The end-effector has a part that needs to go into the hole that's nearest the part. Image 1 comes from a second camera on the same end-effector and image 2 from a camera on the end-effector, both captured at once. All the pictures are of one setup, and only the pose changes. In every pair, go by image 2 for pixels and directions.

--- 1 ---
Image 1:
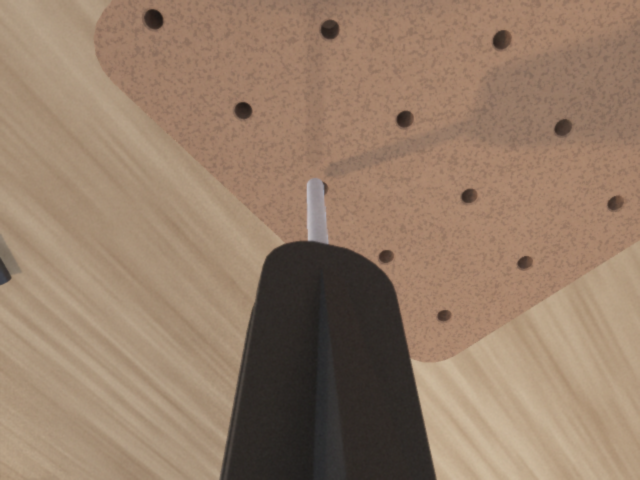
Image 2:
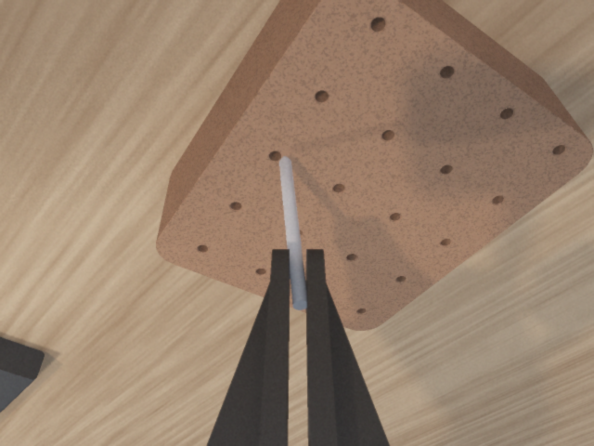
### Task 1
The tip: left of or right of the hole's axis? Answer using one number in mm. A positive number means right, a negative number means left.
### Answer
3.3

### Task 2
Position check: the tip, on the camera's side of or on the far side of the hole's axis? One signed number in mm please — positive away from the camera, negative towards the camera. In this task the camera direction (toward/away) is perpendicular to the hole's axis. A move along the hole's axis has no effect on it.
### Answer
-2.3
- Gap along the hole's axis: 3.7 mm

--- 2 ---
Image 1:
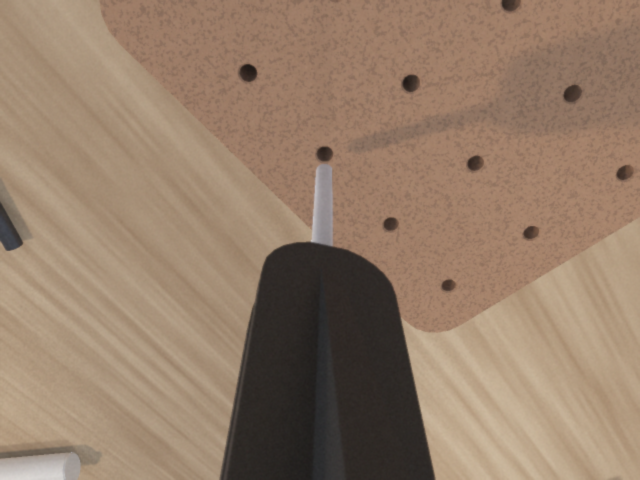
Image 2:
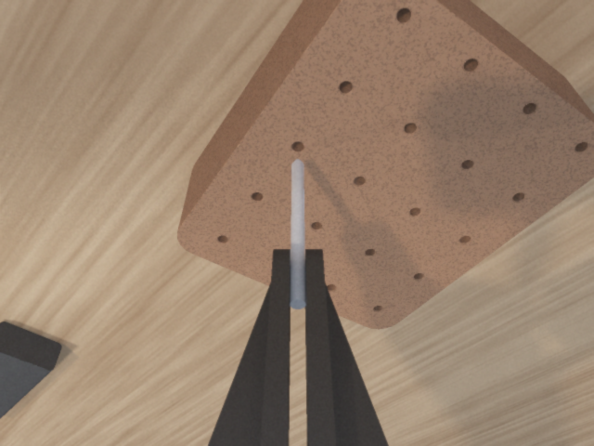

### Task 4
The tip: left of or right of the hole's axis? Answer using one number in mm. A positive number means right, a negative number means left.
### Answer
0.0

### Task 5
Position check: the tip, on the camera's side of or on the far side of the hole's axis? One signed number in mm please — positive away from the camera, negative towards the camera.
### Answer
0.0
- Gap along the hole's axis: 7.8 mm

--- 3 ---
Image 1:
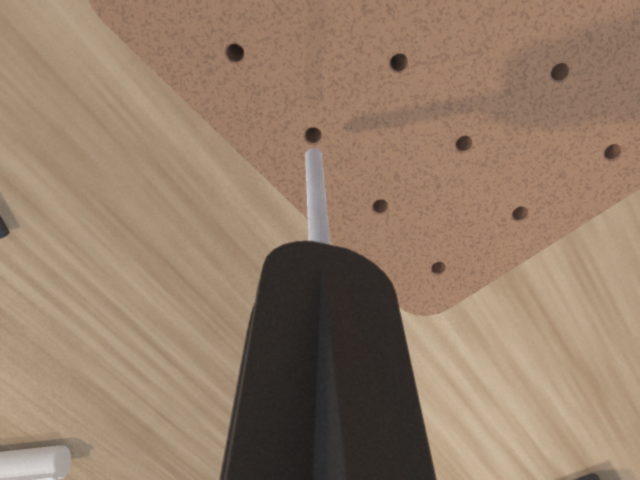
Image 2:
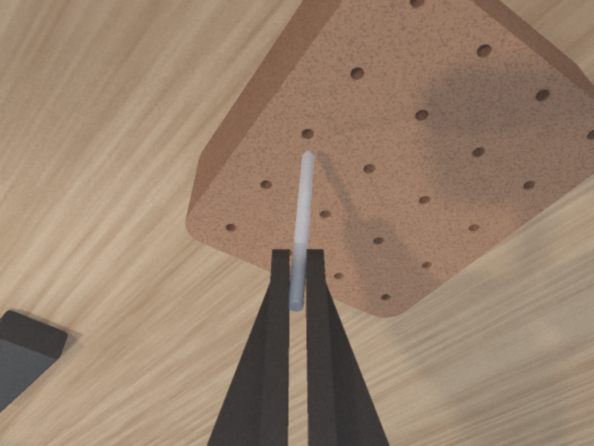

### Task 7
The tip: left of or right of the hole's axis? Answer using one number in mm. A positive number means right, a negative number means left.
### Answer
0.1

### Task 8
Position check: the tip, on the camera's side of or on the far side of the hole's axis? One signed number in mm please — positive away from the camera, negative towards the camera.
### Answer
0.1
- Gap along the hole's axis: 9.9 mm
